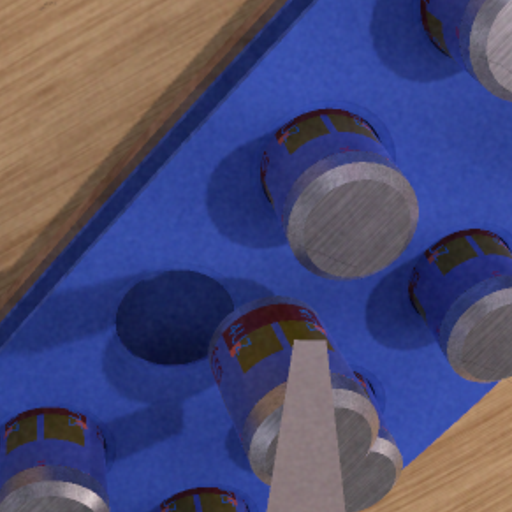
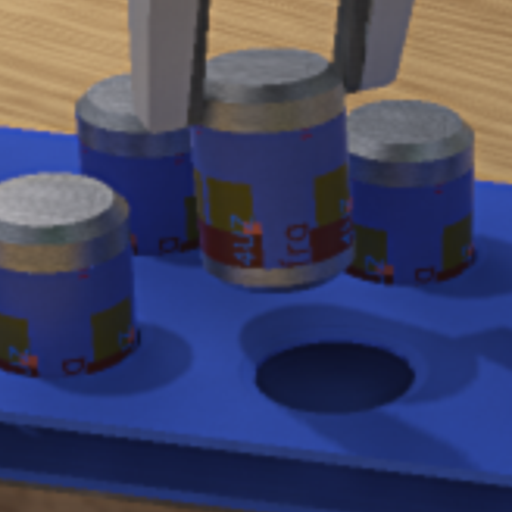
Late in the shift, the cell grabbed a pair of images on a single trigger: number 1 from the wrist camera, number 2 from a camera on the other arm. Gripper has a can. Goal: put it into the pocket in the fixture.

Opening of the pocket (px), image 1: (176, 323)
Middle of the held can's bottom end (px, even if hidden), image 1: (263, 340)
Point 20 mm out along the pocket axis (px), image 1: (189, 390)
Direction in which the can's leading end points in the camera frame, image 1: [-0.32, -0.40, 0.86]
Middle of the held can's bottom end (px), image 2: (280, 270)
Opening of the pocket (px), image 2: (334, 368)
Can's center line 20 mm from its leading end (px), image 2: (269, 137)
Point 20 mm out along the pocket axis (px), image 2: (332, 240)
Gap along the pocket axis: 0.0091 m
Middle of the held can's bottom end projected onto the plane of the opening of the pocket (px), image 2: (281, 327)
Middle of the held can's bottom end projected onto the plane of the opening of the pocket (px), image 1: (254, 311)
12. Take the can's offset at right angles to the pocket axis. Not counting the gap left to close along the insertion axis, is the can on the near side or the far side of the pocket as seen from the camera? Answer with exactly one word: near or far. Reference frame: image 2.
far
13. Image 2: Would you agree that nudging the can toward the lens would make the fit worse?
No
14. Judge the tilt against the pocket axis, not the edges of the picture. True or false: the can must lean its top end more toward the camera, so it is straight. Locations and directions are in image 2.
True
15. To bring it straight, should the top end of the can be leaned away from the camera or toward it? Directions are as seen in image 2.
Lean it 4.6 degrees toward the camera.
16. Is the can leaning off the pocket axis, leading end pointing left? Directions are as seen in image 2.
No
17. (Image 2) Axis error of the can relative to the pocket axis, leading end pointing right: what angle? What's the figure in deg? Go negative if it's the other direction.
+2.7
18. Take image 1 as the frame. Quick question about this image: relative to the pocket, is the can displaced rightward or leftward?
It's displaced rightward.
